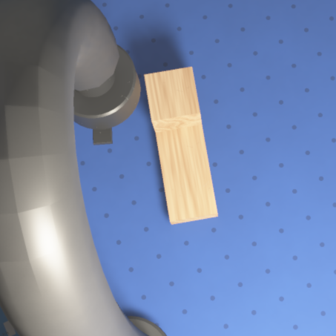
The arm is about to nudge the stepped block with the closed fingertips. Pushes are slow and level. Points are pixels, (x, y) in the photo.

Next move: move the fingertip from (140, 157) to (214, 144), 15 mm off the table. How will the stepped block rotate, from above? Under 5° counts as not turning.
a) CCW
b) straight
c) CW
a
